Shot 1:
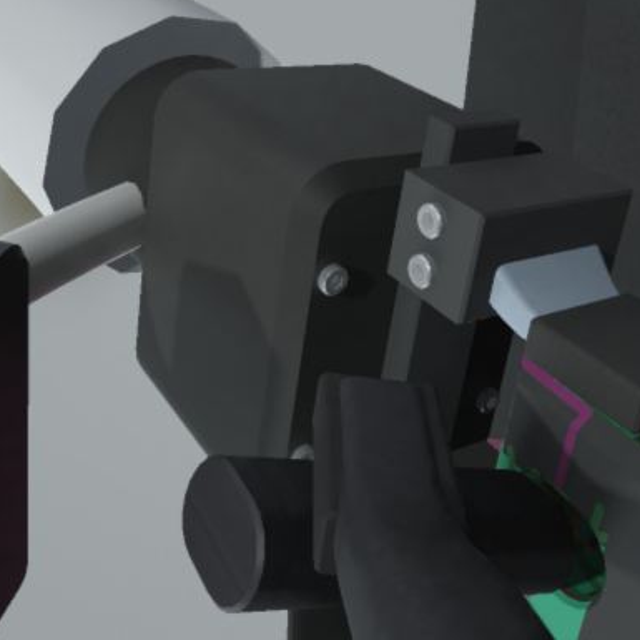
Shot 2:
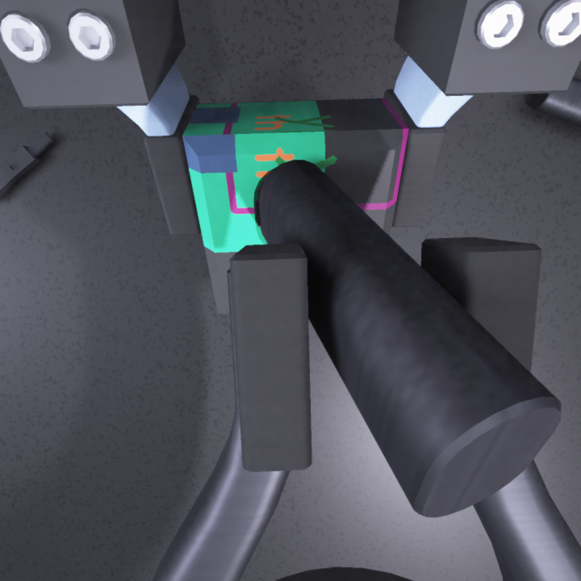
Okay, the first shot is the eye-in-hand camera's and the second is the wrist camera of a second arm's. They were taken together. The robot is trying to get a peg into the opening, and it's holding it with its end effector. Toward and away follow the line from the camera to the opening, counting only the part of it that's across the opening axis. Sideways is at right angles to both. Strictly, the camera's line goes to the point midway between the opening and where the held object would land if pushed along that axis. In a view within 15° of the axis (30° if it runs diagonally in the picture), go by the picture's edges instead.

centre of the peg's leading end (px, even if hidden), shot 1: (527, 529)
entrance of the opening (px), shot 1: (550, 537)
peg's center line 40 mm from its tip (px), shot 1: (282, 530)
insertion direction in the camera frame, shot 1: [0.87, -0.06, 0.49]
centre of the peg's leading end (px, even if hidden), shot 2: (293, 207)
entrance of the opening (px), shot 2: (293, 214)
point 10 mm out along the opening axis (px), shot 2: (295, 245)
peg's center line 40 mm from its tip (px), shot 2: (428, 388)
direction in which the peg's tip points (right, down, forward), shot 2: [-0.32, -0.60, 0.74]
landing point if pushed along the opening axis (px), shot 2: (292, 202)
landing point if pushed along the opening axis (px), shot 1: (537, 526)

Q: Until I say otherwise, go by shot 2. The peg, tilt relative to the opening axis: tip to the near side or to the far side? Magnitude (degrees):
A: far side, 1°

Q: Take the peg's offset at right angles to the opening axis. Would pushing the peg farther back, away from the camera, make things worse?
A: No

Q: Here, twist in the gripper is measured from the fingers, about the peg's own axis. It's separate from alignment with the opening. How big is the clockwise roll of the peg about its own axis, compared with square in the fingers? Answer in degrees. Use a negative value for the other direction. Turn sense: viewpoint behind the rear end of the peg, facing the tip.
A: 0

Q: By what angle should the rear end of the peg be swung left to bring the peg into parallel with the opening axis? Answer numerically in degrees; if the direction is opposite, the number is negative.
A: 17

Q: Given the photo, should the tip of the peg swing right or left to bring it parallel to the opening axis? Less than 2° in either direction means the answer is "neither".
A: right
